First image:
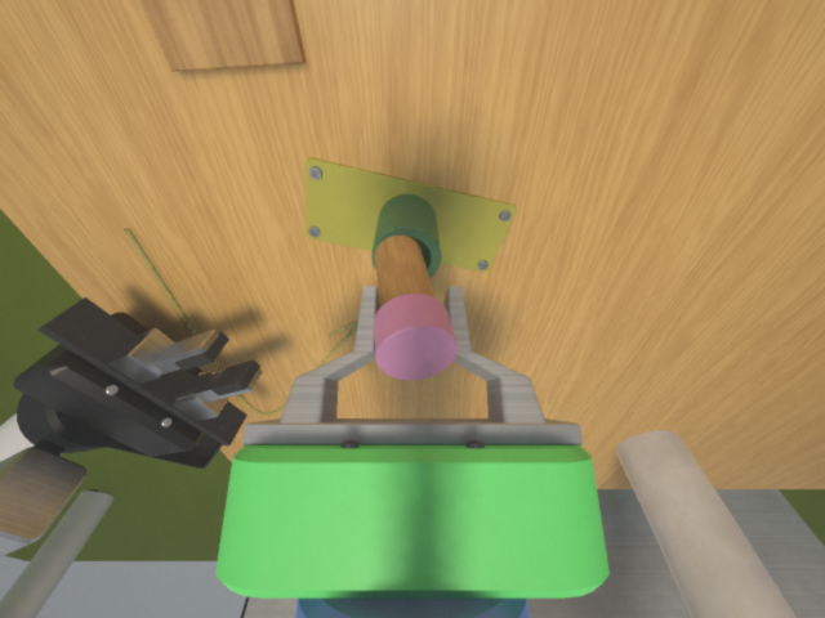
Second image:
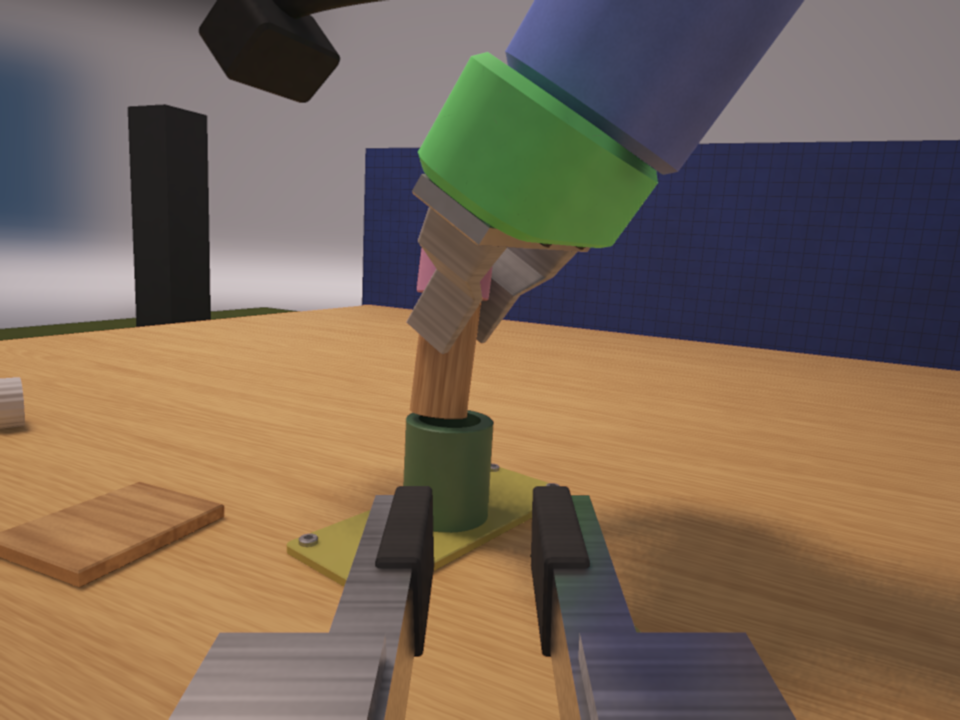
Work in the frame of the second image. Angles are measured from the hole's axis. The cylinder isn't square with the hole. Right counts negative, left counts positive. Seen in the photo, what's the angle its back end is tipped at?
-4°
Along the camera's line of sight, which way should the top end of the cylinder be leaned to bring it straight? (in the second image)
Toward the camera
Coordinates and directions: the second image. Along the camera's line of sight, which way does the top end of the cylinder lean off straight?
Away from the camera
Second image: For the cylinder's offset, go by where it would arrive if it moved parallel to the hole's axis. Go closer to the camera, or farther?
Farther.
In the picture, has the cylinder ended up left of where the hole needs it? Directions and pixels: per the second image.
Yes
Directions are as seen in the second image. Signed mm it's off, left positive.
4.2 mm
